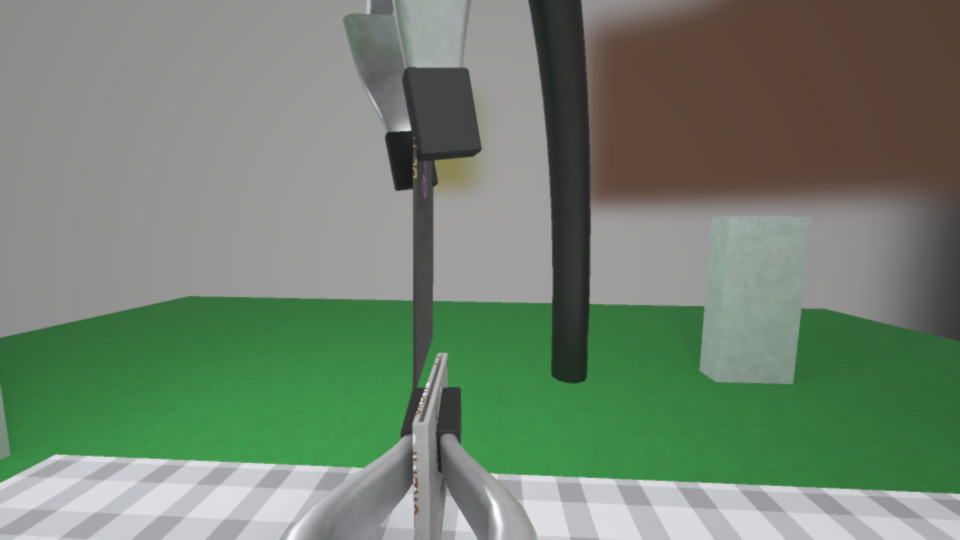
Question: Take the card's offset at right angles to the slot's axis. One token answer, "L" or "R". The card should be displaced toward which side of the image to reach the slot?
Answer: R

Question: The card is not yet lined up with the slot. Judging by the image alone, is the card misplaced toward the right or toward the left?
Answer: Toward the left
